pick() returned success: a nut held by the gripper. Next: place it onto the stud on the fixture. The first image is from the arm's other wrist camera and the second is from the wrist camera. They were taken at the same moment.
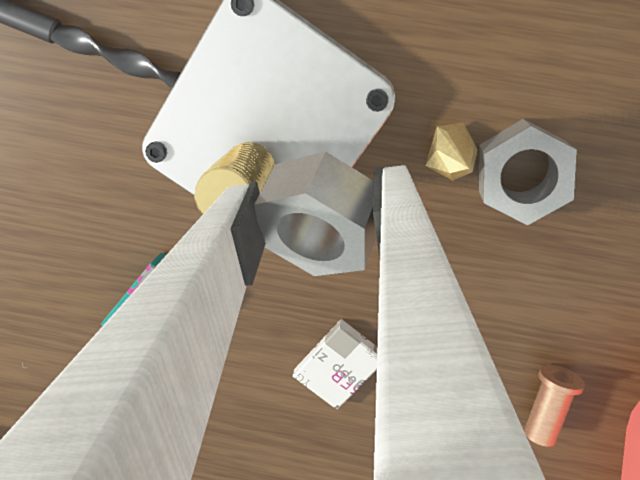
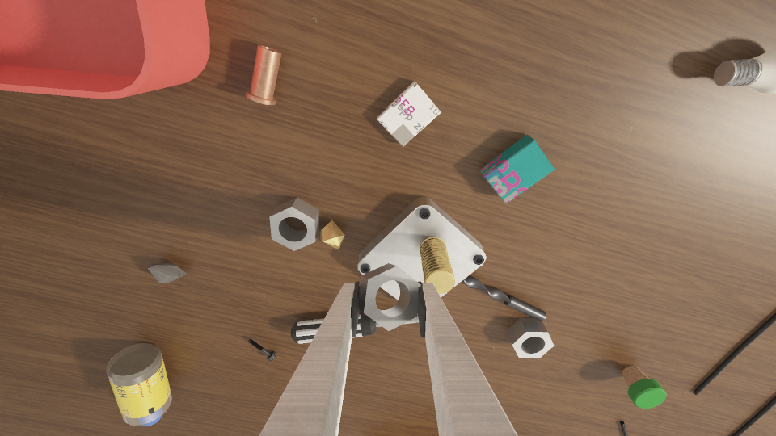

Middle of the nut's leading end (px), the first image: [328, 195]
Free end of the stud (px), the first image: [223, 196]
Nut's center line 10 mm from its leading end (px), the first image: [315, 226]
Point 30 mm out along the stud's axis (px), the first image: [189, 234]
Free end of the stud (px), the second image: [440, 282]
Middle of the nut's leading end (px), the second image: [384, 293]
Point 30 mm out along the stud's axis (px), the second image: [448, 325]
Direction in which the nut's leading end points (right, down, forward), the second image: [-0.30, 0.03, 0.95]
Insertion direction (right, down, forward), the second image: [0.00, -0.46, 0.89]
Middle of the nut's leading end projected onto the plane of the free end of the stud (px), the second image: [384, 282]
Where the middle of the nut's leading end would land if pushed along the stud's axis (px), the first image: [332, 186]
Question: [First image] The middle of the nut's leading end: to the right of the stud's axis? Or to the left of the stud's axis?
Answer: Right
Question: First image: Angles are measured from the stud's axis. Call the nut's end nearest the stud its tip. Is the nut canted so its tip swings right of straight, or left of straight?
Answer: Right
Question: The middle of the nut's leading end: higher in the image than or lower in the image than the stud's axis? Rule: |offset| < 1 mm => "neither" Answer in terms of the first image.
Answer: Higher
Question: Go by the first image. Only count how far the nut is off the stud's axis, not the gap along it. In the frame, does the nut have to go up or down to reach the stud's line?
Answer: It has to go down in the frame.
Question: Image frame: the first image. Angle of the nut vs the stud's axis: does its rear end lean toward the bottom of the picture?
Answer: Yes
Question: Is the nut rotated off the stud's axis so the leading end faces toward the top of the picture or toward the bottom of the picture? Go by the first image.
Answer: Up
